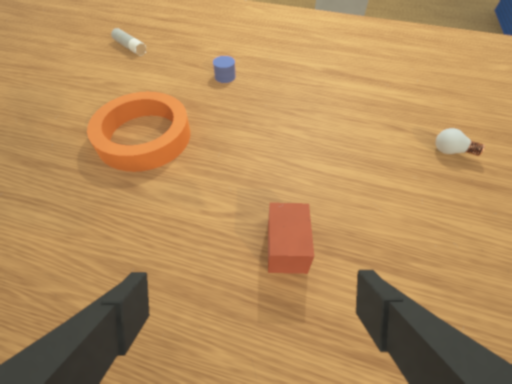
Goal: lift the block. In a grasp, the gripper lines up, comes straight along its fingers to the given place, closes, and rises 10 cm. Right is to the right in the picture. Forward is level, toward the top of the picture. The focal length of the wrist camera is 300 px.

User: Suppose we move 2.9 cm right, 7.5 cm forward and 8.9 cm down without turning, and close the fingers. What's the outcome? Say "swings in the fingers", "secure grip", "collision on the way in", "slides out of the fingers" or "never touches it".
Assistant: secure grip

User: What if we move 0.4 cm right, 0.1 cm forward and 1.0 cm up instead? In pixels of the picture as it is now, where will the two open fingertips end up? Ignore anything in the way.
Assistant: (151, 283) and (372, 281)

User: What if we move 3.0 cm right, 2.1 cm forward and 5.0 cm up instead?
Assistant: (212, 181) and (476, 179)

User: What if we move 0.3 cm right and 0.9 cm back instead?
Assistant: (150, 317) and (367, 314)

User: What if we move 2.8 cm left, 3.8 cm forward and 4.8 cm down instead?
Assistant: (138, 258) and (278, 256)
